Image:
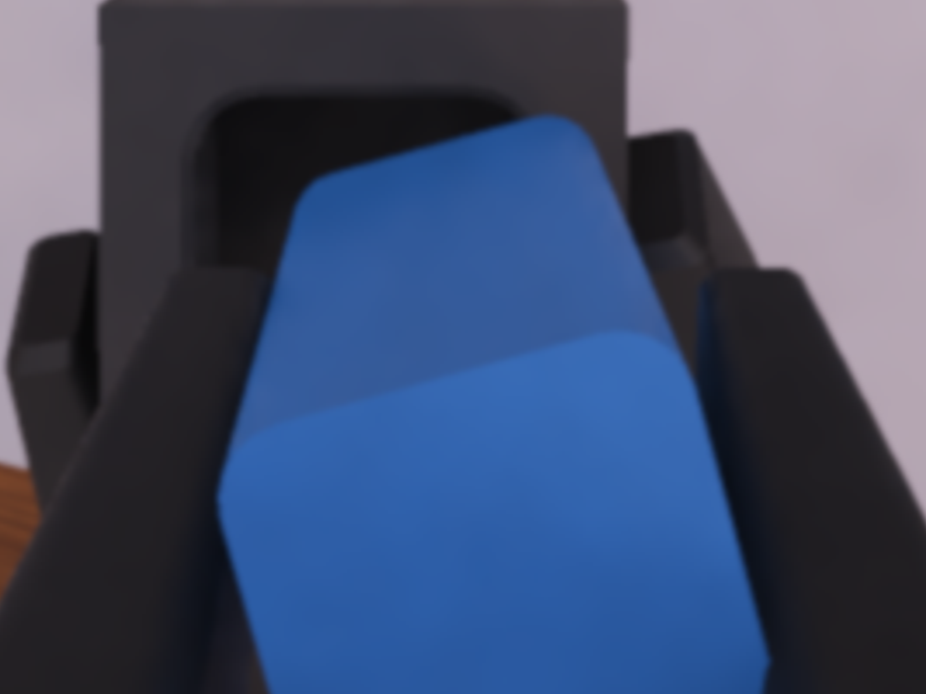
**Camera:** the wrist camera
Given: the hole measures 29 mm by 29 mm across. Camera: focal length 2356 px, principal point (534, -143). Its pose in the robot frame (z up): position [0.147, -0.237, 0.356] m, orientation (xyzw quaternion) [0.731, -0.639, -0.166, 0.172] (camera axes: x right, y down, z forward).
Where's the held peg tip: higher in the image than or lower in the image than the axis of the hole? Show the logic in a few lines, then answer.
Tip at (474, 294), hole at (364, 267)
Gap along the axis ≈ 6.5 mm
Pushed straight in, it lands at (473, 275)
Its miss has a component of 9.0 px toward the bottom of the picture
Scale that way ≈ 11.68 px/mm
Offset = 9.0 / 11.68 = 0.8 mm
Final answer: Lower

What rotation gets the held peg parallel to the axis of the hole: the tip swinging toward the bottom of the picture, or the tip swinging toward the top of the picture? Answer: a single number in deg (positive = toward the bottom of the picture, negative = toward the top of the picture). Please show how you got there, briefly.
Tip at (474, 294)
50 mm back along its center line: (491, 486)
If it were straight, that would be at (479, 492)
The difference has a component of 5.9 px toward the top of the picture
At about 16.18 px/mm, that's 5.9 / 16.18 = 0.4 mm
Its rear end leans asin(0.4 / 50) = 0° that way
Final answer: 0

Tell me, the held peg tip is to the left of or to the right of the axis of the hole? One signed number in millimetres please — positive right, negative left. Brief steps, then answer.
Tip at (474, 294), hole at (364, 267)
Gap along the axis ≈ 6.5 mm
Pushed straight in, it lands at (473, 275)
Its miss has a component of 109.4 px right
Scale that way ≈ 11.83 px/mm
Offset = 109.4 / 11.83 = 9.2 mm
Final answer: 9.2

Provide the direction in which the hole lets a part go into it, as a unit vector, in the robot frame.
[-0.42, 0.00, -0.91]

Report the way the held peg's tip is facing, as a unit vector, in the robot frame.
[-0.43, 0.01, -0.91]

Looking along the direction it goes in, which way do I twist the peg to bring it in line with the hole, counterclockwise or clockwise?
Twist it 15° clockwise.

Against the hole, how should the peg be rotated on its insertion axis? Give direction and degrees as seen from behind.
Clockwise 15°

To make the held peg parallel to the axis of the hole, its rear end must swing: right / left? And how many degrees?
Left, 1 degree

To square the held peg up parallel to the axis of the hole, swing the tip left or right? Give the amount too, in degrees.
Right, 1 degree

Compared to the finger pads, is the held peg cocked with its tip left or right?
Left

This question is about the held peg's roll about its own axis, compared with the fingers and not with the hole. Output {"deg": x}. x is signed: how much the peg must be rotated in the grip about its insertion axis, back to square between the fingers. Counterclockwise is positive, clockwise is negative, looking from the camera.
{"deg": -15}

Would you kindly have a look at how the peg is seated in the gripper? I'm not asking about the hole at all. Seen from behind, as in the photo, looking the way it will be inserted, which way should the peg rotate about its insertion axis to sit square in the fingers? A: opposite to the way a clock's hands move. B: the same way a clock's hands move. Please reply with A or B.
B

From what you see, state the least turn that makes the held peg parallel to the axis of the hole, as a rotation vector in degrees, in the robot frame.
[-1, -1, 0]
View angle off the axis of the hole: 13 degrees
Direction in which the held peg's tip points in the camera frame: [-0.05, -0.05, 1.00]
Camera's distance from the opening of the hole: 20.3 cm
